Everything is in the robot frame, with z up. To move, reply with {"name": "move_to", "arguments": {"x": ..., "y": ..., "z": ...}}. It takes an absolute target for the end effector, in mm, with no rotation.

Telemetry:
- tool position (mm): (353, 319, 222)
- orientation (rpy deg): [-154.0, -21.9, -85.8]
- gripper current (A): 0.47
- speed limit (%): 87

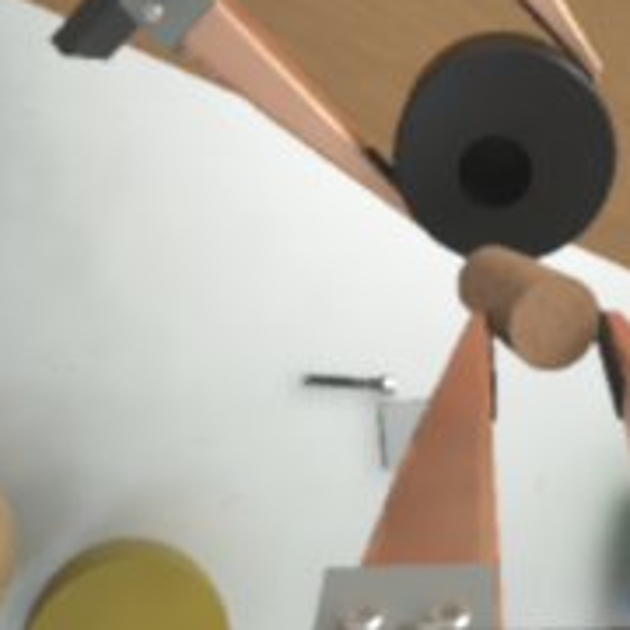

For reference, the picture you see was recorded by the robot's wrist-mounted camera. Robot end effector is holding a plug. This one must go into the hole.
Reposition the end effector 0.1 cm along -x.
{"name": "move_to", "arguments": {"x": 352, "y": 319, "z": 222}}
